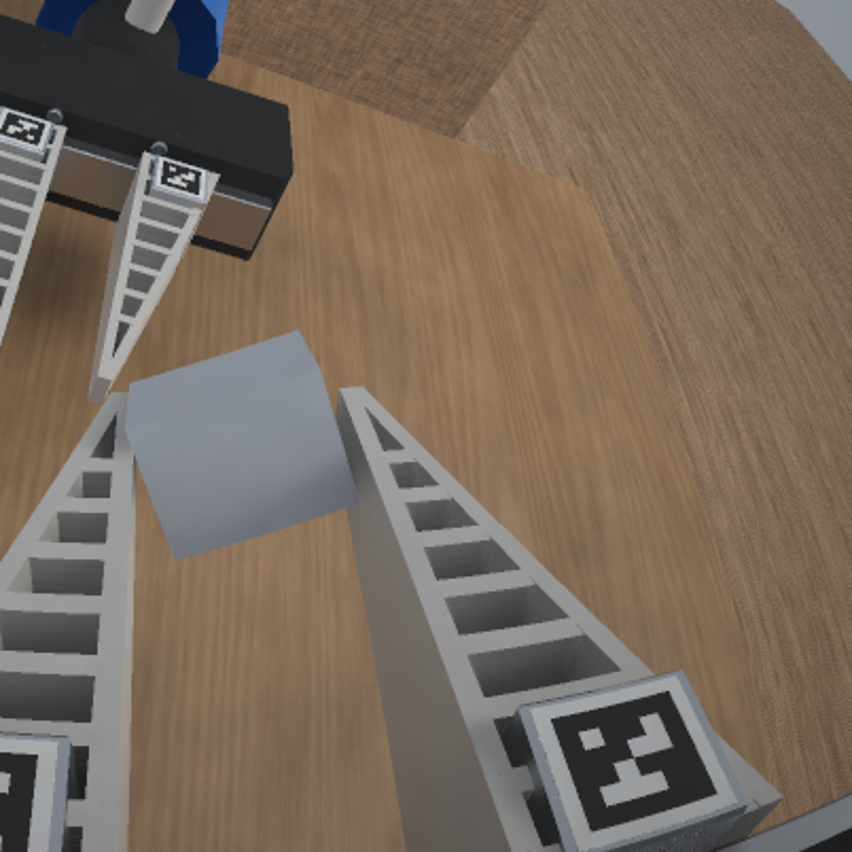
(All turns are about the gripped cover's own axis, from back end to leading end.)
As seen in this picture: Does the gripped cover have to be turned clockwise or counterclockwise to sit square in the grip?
clockwise

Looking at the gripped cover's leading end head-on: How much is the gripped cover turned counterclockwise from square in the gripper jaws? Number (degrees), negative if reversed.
-18.1

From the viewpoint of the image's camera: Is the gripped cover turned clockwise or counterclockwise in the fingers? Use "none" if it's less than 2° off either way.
counterclockwise

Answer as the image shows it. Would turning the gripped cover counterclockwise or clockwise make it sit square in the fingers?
clockwise
